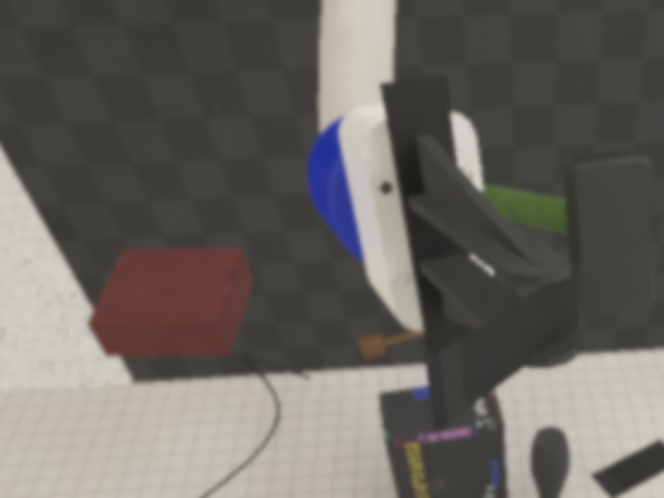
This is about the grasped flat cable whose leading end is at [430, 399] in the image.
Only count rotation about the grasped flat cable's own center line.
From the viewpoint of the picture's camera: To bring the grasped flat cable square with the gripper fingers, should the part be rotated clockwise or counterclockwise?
counterclockwise
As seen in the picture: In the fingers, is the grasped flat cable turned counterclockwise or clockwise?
clockwise
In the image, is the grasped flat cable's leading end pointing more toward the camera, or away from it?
toward
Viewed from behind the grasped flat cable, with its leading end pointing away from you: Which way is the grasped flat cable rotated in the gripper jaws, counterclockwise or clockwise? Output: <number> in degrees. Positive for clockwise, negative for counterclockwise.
-18
